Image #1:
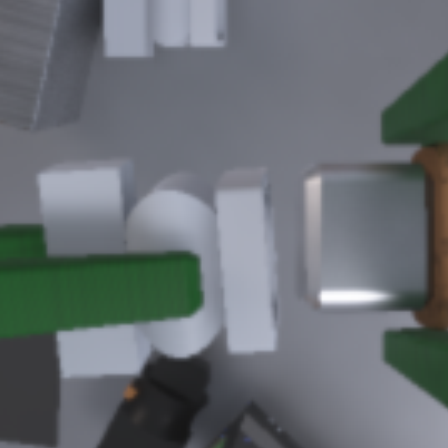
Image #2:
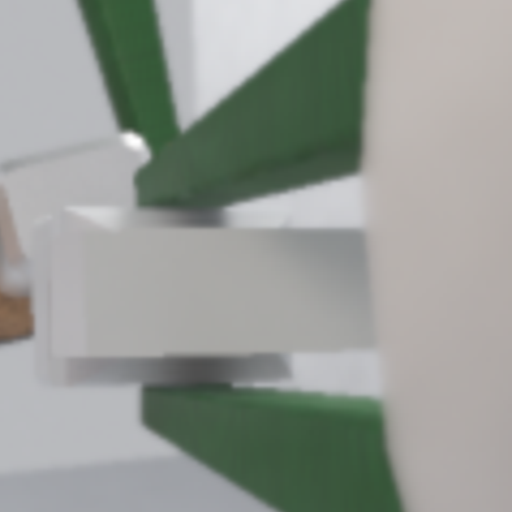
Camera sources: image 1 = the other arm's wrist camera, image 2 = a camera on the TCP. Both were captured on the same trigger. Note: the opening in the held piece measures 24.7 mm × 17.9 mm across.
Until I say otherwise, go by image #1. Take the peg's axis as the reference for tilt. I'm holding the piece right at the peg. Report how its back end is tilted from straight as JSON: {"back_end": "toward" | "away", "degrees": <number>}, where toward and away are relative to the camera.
{"back_end": "away", "degrees": 10}

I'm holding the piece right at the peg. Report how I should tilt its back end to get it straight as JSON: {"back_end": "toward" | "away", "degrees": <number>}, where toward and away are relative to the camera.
{"back_end": "toward", "degrees": 10}

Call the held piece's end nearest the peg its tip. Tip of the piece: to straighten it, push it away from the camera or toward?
Away

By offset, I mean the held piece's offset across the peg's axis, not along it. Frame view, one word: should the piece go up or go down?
up

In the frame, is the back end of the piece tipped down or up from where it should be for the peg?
down

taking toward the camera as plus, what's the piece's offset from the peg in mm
-15.9 mm
